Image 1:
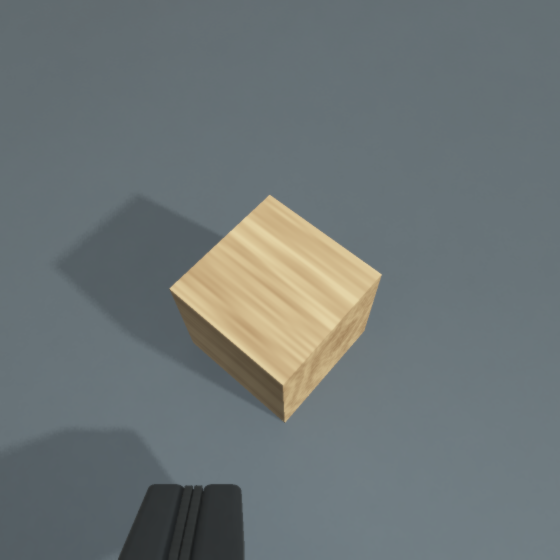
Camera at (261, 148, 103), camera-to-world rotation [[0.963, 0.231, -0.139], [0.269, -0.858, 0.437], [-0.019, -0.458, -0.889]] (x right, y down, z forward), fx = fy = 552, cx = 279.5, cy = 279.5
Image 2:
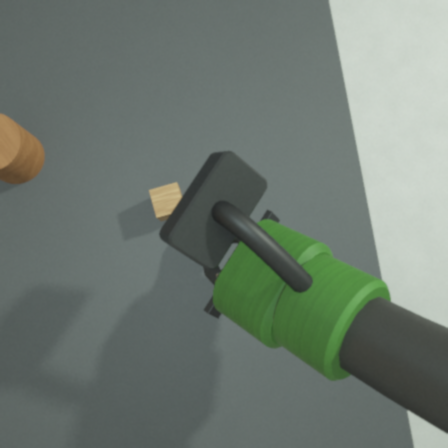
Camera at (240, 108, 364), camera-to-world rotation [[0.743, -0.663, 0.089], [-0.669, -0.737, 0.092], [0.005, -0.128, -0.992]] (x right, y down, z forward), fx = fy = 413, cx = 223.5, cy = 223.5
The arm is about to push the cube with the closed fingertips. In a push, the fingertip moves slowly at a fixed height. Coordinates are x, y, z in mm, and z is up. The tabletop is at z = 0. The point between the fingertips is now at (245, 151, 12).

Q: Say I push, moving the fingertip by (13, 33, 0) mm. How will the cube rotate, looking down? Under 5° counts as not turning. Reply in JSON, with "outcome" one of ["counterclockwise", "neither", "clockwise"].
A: {"outcome": "counterclockwise"}
